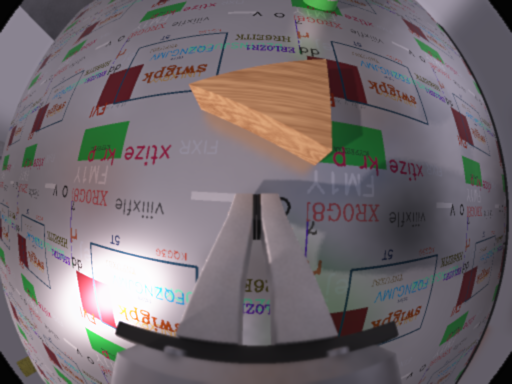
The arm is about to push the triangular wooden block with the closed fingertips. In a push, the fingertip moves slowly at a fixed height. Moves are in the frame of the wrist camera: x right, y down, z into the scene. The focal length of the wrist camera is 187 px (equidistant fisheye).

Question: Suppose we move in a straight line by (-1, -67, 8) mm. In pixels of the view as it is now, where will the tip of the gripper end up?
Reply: (254, 93)

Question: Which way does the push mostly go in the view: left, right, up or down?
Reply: up

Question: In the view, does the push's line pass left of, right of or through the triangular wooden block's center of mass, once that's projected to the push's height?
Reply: Left of it

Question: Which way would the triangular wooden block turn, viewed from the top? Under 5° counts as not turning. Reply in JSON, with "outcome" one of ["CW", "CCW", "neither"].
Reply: {"outcome": "CW"}

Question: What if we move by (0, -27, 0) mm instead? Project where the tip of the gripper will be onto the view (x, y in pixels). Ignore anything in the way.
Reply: (256, 151)
